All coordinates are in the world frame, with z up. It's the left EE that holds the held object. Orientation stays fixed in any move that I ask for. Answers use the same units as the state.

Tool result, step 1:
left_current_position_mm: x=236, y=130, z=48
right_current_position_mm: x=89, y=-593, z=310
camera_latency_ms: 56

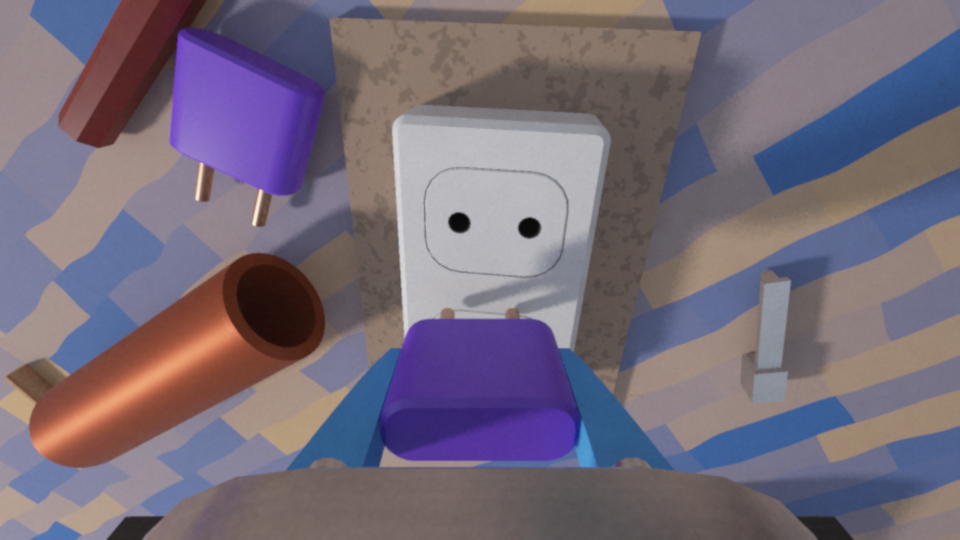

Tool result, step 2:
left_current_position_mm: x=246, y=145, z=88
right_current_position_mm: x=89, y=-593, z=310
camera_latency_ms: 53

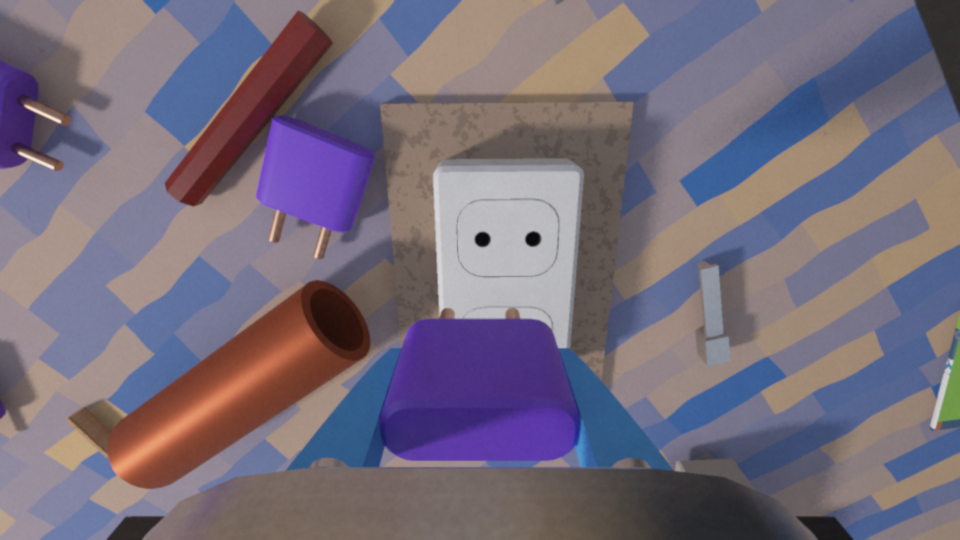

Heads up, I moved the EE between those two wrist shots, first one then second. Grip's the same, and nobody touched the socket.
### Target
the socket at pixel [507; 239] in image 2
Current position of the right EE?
x=89, y=-593, z=310
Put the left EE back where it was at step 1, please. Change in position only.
x=-10, y=-15, z=-40
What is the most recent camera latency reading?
53 ms
